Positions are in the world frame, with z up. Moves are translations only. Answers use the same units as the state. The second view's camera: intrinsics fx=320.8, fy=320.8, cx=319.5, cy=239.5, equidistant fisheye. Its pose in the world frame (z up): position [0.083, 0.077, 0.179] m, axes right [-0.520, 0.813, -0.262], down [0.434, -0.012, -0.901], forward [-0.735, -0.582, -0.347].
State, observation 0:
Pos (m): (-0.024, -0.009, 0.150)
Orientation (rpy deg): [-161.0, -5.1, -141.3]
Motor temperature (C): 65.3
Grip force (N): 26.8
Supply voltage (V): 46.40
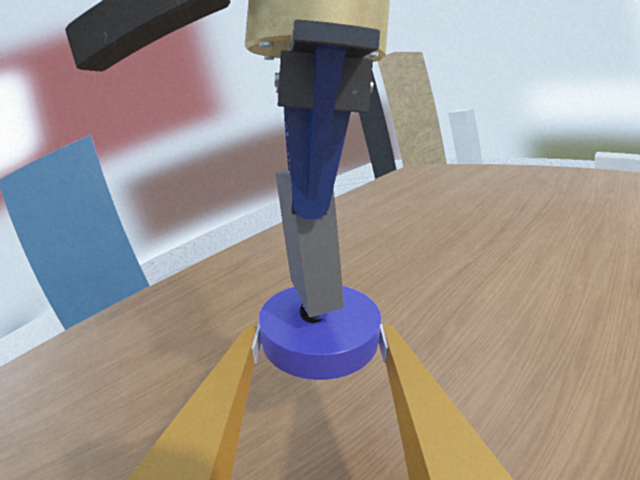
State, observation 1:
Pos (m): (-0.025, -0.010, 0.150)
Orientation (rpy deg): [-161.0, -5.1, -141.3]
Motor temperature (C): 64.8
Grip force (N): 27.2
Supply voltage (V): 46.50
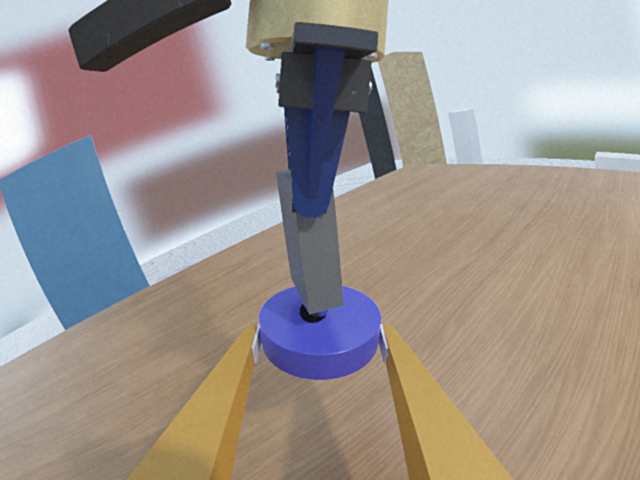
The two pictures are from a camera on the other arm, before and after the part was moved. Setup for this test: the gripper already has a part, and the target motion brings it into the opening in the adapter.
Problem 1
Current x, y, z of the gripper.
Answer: (-0.025, -0.010, 0.150)

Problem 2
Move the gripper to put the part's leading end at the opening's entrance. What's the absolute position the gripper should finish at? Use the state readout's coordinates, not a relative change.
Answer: (-0.023, -0.011, 0.150)

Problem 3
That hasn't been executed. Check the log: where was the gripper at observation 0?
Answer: (-0.024, -0.009, 0.150)

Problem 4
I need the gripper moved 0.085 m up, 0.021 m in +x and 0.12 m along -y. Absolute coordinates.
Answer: (-0.004, -0.130, 0.235)
